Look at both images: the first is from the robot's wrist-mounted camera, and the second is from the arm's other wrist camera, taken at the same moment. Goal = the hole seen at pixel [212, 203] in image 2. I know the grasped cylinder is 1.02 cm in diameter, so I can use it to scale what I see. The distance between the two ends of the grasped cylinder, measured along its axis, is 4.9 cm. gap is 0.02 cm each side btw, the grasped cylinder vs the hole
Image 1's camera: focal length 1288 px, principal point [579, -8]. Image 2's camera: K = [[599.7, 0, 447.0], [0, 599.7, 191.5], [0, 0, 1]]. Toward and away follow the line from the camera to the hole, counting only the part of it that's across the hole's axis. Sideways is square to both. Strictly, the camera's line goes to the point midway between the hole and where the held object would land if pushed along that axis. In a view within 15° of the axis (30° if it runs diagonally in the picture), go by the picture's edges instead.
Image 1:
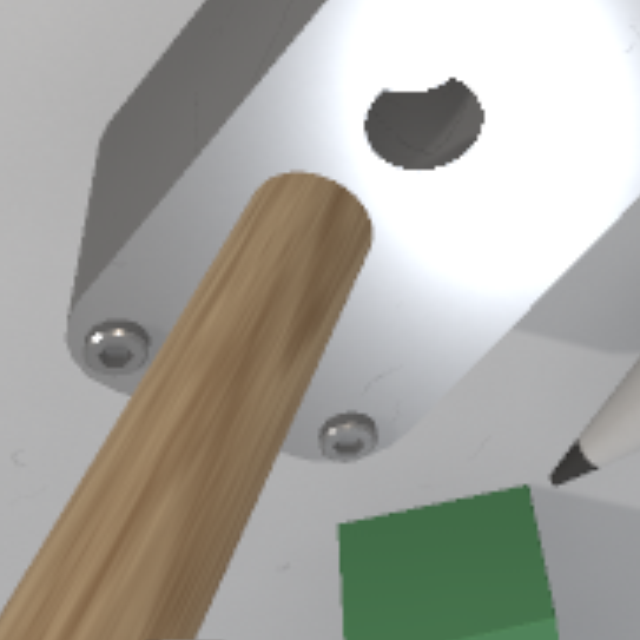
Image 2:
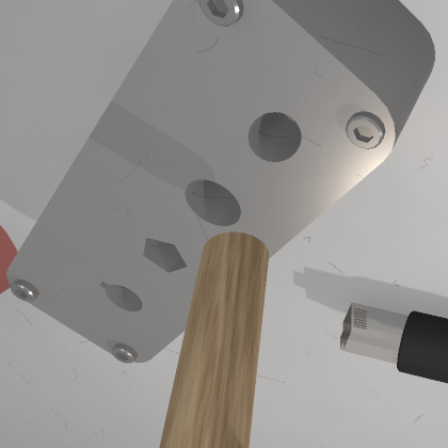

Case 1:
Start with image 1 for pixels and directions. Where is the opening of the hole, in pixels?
[424, 123]

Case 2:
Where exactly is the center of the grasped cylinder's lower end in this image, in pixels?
[311, 224]

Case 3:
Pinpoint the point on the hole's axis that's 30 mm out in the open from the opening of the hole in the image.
[470, 384]

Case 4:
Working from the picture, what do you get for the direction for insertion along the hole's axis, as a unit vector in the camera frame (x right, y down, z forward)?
[-0.20, -0.51, 0.84]

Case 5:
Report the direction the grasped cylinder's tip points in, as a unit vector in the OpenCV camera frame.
[0.15, -0.47, 0.87]

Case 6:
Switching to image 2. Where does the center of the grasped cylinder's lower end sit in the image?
[236, 254]

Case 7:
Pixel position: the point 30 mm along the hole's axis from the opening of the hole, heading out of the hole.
[103, 336]

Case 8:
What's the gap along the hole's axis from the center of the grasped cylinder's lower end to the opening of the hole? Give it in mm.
11.0 mm

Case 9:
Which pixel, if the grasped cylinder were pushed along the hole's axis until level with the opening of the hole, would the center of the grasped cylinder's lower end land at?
[266, 211]

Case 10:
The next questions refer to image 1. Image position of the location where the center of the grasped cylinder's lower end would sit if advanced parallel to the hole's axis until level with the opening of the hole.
[307, 139]

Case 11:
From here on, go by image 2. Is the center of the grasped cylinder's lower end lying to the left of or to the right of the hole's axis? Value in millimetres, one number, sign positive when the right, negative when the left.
+8.1
